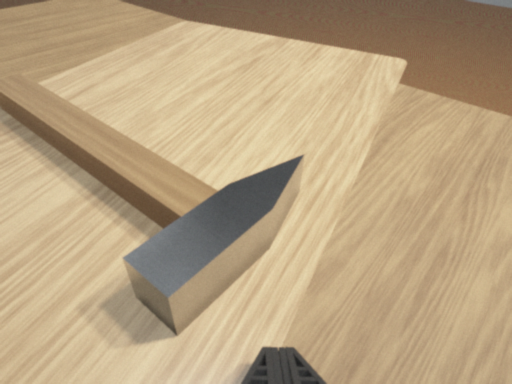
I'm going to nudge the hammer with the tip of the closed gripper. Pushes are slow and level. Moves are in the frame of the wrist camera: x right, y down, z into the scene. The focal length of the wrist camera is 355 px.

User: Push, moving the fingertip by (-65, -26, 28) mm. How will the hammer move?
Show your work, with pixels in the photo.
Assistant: The push goes from (277, 358) to (123, 267).
In the photo, it goes mostly left.
The center of mass is at (202, 221). Projected to the push's height, it's at (203, 230).
The push's line passes below the center of mass.
Pushing left, below the center of mass, turns it clockwise.
Answer: It slides, and turns clockwise by about 40° (seen from above).
